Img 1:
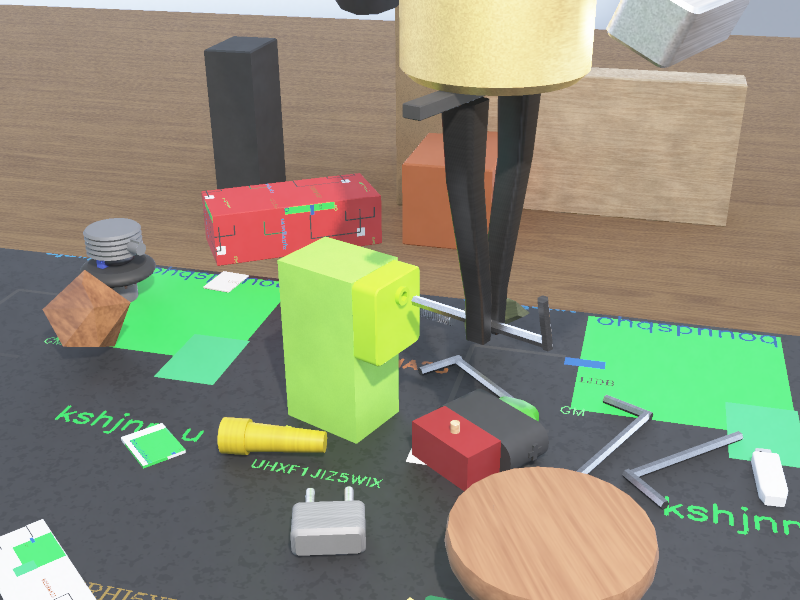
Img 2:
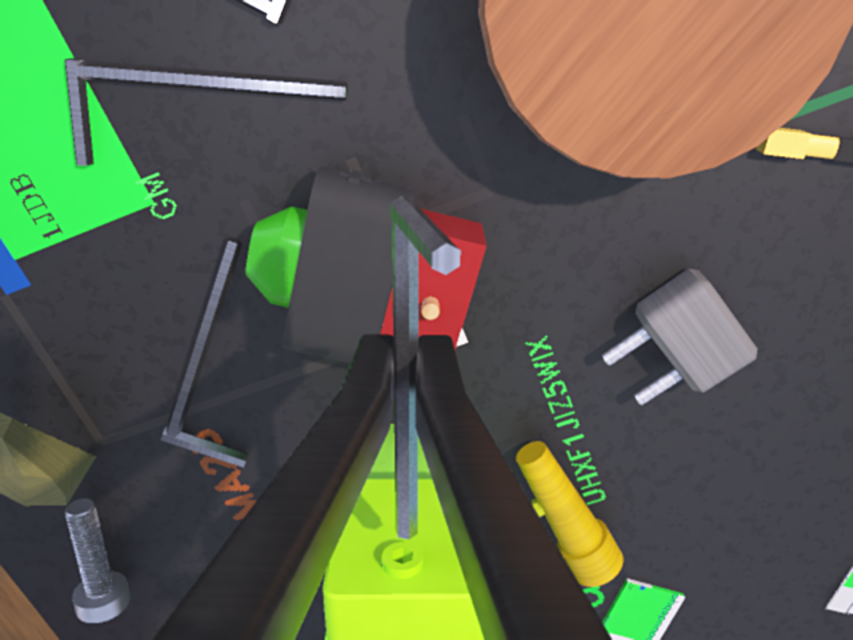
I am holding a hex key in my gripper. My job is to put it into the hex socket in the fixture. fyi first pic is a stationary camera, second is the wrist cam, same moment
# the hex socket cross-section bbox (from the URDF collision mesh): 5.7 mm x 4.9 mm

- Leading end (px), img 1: (413, 300)
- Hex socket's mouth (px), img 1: (404, 296)
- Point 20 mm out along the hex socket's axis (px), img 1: (436, 306)
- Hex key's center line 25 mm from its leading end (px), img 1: (454, 313)
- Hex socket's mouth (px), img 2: (402, 555)
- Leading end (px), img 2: (406, 533)
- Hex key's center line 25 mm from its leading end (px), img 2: (406, 441)
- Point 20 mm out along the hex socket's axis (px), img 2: (400, 485)
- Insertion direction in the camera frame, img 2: [0.01, 0.92, 0.40]
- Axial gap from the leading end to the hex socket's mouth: 6.8 mm
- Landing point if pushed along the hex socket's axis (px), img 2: (407, 556)
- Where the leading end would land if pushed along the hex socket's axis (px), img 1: (402, 296)
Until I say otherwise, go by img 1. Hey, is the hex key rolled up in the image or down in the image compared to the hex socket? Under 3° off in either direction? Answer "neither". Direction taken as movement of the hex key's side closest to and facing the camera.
Down
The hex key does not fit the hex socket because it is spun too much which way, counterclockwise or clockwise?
counterclockwise
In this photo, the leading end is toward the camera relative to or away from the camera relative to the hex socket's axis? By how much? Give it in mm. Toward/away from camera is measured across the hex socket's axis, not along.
Toward, 1.1 mm
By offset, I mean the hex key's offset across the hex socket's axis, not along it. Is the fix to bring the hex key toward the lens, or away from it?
Away from the lens, 1.1 mm.
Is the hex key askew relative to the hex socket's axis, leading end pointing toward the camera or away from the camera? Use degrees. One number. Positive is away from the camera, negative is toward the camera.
+1
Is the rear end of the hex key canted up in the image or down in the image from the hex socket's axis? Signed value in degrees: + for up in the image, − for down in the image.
0
